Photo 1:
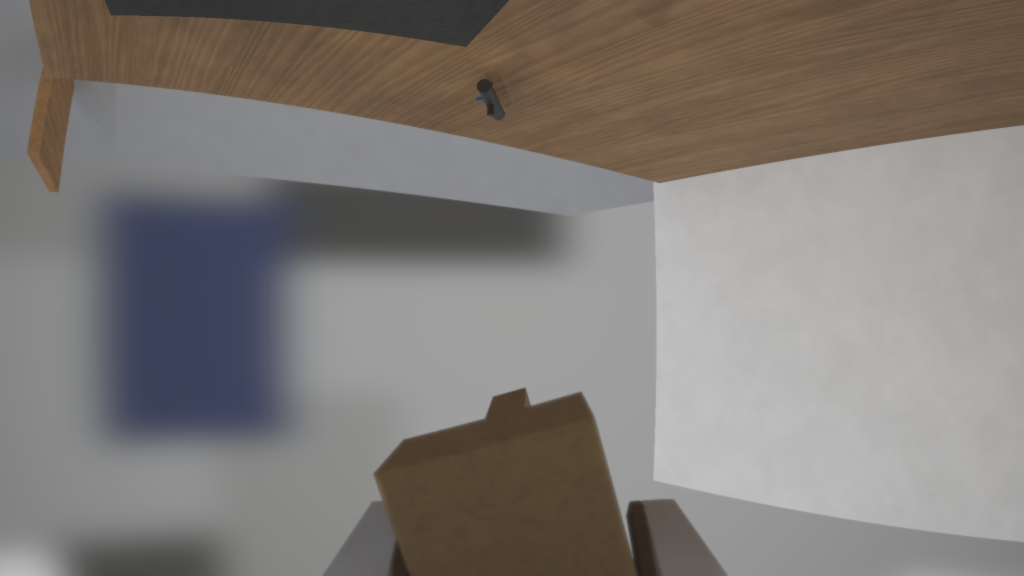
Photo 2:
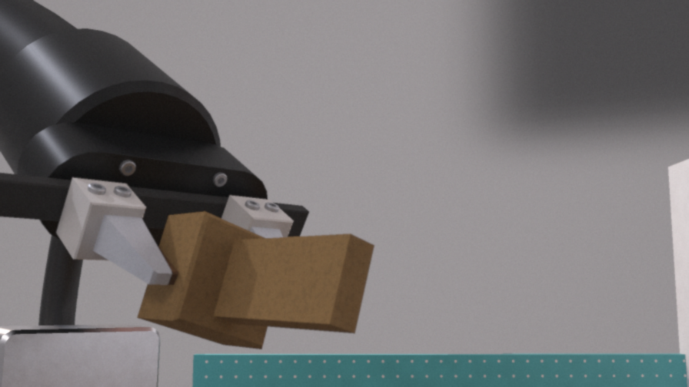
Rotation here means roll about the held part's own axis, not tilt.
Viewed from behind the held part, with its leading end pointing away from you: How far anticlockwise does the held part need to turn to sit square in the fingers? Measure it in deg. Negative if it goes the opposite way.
-15.9
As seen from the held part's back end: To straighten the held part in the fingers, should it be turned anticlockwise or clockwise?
Clockwise
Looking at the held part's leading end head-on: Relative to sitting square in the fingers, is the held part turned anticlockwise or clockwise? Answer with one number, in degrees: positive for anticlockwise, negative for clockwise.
-15.9
